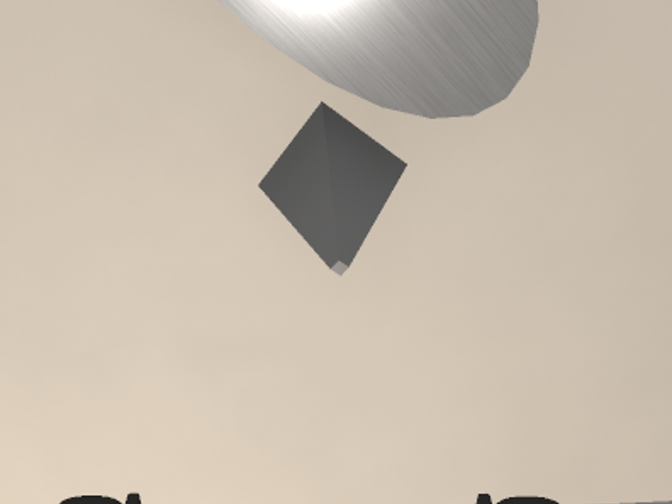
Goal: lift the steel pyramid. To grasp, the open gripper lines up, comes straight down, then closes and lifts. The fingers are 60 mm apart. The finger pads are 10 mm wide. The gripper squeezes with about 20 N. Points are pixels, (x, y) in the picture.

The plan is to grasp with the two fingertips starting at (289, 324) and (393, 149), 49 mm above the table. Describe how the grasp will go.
It's held firmly, and lifts cleanly.
